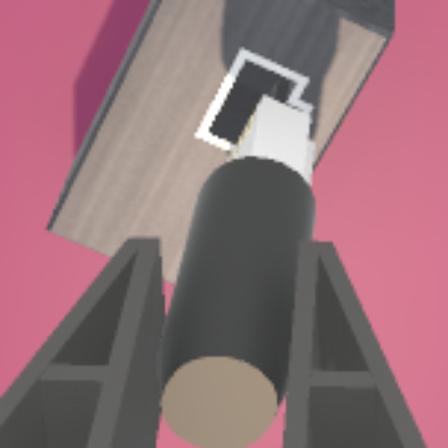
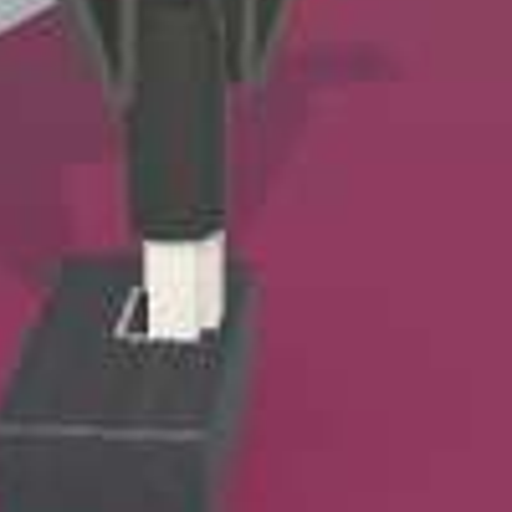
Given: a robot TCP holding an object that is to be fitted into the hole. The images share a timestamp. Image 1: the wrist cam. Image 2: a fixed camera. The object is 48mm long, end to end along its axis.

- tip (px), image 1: [268, 139]
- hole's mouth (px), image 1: [251, 107]
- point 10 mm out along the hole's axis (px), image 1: [242, 150]
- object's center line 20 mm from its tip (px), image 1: [250, 233]
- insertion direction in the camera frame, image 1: [0.07, -0.44, 0.90]
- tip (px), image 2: [180, 319]
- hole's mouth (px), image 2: [157, 314]
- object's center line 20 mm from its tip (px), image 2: [176, 186]
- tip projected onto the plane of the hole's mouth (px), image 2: [180, 325]
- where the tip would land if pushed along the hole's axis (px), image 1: [268, 135]
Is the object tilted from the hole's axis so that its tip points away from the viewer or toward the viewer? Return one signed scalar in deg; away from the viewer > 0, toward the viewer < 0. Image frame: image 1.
0
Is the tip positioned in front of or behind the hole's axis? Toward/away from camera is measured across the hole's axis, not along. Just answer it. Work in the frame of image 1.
behind
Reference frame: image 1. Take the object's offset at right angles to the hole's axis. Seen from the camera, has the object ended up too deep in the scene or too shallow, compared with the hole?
Too deep
